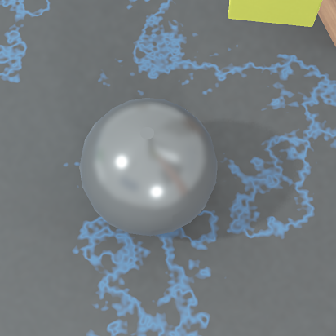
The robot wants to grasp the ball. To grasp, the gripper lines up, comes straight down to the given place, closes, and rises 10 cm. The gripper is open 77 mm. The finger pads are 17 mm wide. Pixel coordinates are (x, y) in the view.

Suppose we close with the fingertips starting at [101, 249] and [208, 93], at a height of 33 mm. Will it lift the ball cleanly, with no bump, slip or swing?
Yes
